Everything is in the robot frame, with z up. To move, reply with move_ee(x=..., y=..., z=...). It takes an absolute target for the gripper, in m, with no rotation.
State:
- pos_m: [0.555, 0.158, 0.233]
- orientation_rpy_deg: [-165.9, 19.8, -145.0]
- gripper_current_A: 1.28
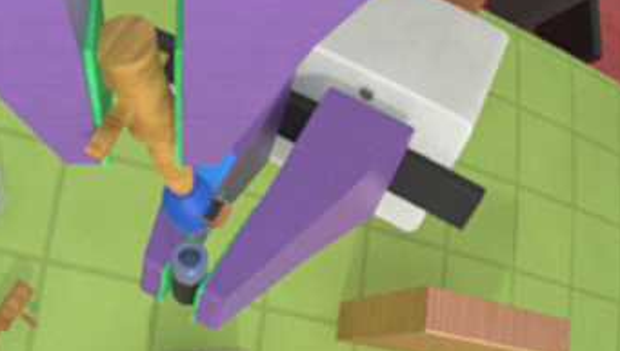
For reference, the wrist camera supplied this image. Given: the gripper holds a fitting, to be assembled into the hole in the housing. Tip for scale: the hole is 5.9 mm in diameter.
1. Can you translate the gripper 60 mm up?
move_ee(x=0.555, y=0.158, z=0.293)
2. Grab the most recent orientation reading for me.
[-165.9, 19.8, -145.0]
